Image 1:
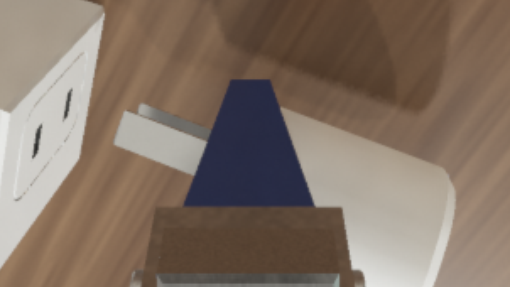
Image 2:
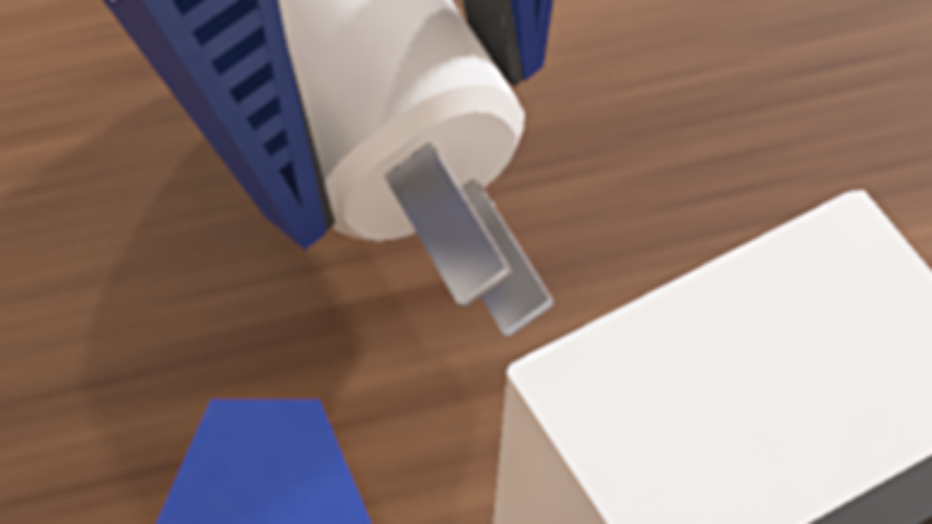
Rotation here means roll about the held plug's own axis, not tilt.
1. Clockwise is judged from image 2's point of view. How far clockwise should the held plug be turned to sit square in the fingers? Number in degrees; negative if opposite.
+26.7
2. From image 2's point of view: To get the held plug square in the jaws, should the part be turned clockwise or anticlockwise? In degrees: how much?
26.7° clockwise
